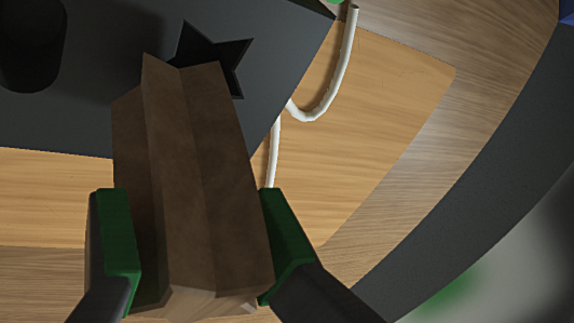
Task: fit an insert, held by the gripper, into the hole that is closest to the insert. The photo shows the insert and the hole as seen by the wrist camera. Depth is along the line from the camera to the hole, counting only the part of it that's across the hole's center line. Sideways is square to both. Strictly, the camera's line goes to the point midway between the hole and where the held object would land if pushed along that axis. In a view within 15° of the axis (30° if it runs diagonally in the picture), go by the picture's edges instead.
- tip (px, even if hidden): [170, 92]
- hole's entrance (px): [201, 72]
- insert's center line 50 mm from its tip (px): [189, 213]
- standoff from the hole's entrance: 8.8 mm
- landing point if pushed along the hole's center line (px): [165, 78]
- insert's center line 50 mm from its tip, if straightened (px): [201, 202]

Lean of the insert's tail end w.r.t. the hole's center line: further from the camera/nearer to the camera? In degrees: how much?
further, 5°

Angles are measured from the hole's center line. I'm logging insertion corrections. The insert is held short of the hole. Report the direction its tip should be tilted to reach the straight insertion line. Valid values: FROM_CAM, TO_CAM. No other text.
FROM_CAM

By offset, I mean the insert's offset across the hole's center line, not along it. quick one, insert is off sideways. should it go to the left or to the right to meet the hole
to the right

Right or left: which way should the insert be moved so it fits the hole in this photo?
right

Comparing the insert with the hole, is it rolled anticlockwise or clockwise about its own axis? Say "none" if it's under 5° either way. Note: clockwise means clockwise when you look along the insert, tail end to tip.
anticlockwise

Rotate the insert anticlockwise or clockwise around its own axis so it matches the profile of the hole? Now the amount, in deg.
clockwise, 7°

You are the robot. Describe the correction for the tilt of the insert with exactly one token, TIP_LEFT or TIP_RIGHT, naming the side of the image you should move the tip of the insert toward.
TIP_LEFT

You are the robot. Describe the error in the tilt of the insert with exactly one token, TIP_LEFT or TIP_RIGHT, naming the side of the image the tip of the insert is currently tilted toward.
TIP_RIGHT
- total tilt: 7°
